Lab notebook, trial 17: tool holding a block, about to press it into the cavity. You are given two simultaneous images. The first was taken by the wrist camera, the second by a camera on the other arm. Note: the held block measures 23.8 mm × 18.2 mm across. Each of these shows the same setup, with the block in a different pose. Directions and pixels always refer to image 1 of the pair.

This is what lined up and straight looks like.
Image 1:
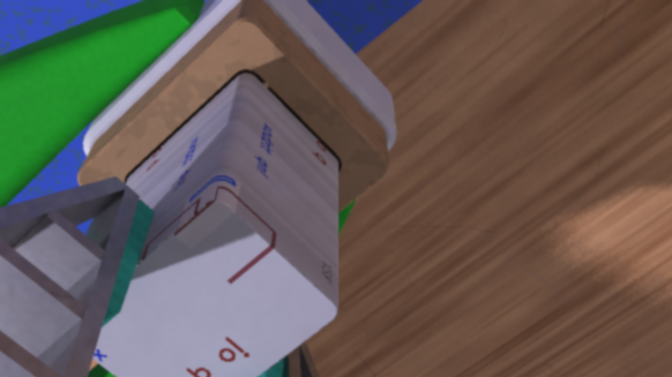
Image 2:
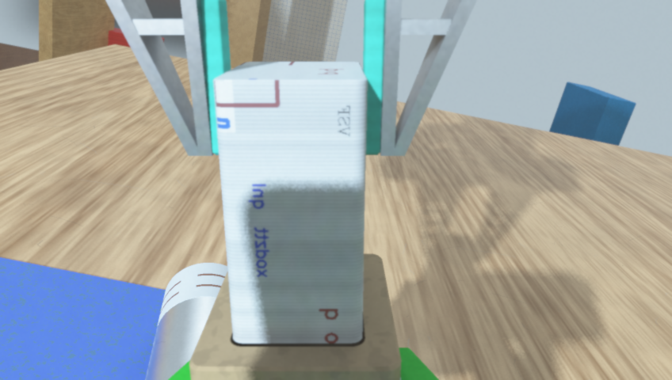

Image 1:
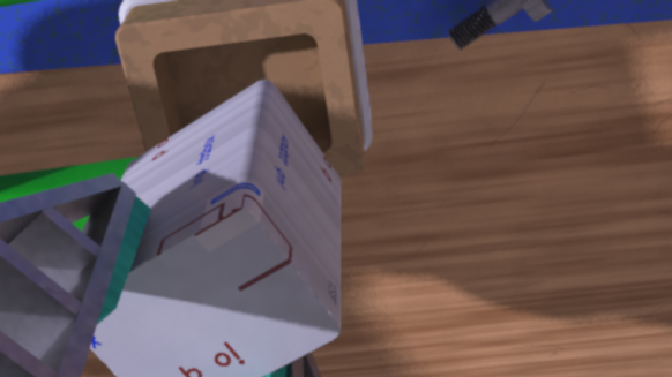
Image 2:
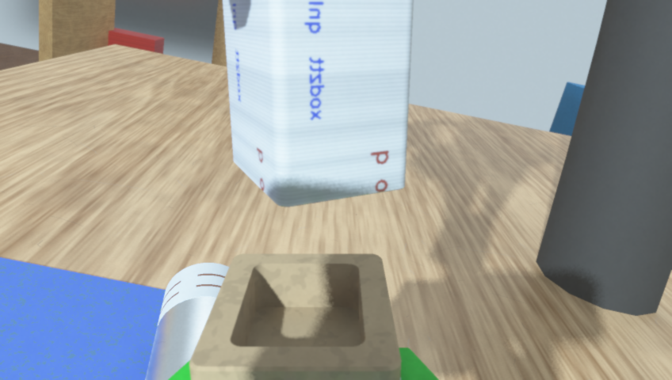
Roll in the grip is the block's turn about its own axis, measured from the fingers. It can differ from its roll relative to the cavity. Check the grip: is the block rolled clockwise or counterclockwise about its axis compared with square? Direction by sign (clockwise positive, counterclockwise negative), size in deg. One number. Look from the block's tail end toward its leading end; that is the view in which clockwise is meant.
10
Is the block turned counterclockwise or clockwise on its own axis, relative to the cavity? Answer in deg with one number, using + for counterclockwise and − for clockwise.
25
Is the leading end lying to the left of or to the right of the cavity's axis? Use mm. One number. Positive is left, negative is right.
-0.7
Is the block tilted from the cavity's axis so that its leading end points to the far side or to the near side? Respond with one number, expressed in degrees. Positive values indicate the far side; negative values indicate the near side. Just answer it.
0

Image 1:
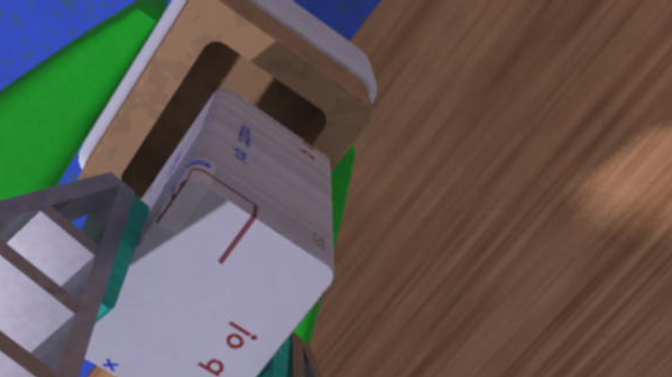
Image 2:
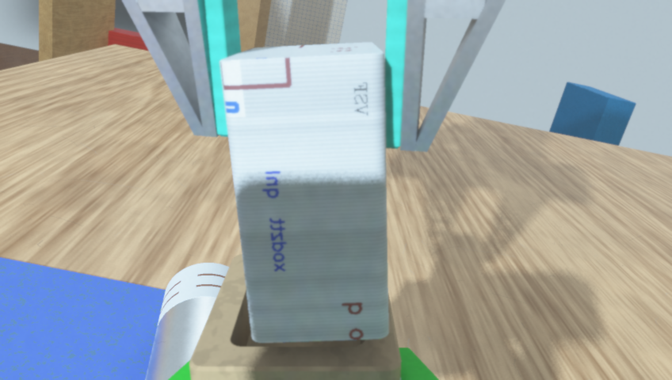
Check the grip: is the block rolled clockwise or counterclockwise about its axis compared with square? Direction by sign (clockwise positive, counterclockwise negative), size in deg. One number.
-11
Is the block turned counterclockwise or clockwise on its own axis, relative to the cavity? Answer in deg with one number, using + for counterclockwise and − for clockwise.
-1
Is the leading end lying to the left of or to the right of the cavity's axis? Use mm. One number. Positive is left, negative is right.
-1.6
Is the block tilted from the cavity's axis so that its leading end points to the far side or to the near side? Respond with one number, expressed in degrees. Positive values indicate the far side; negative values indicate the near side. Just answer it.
1
